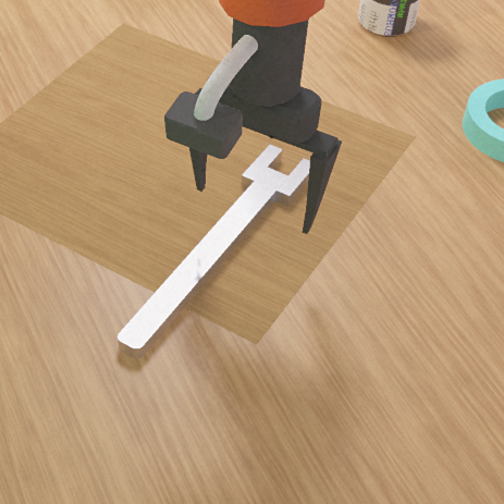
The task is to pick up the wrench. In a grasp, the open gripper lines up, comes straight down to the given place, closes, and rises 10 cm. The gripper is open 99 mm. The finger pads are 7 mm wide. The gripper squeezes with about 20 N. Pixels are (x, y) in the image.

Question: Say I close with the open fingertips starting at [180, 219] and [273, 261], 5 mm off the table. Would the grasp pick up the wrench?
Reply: Yes.
